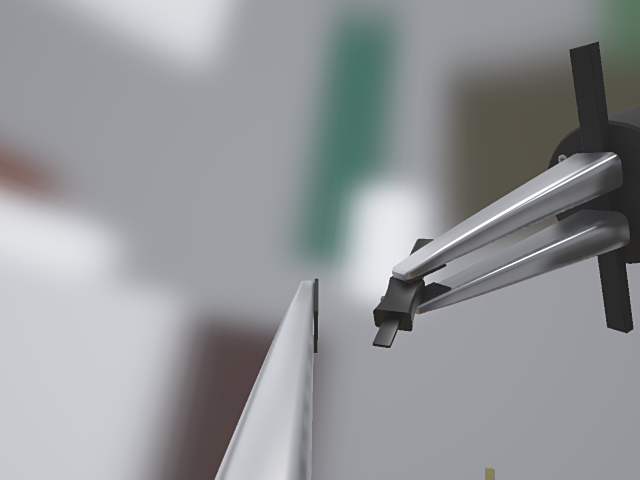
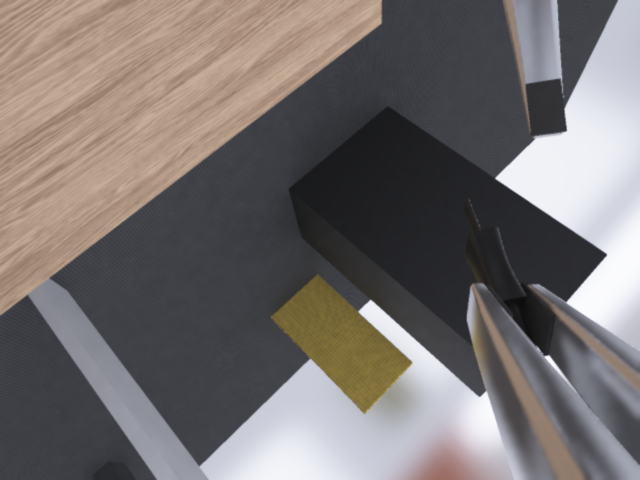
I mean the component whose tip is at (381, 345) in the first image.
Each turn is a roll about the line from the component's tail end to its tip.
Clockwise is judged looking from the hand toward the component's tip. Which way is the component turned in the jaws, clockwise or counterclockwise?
counterclockwise
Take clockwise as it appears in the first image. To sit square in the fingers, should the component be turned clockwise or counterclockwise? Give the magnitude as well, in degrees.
counterclockwise, 10.5 deg
